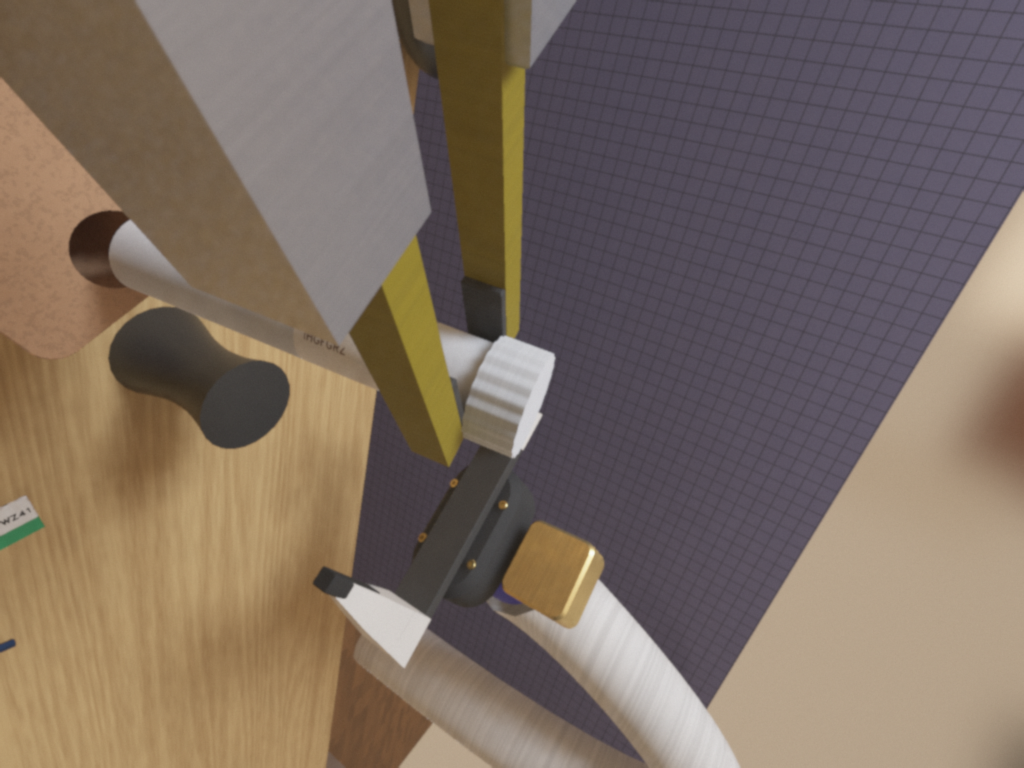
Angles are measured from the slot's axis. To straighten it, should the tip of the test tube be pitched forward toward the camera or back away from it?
The tip should be pitched back away from the camera.
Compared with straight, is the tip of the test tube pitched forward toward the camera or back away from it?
The tip is pitched forward toward the camera.
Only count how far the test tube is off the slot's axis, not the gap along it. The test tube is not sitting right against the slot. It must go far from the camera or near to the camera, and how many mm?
Near to the camera, by 3.4 mm.
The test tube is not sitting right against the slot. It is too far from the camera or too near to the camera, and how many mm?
Too far from the camera, by 3.4 mm.
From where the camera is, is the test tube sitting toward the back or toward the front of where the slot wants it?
back
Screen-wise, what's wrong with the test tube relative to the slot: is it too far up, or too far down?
It's too far up on the screen.
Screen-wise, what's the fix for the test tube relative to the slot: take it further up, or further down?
Take it further down on the screen.
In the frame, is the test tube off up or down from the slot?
up
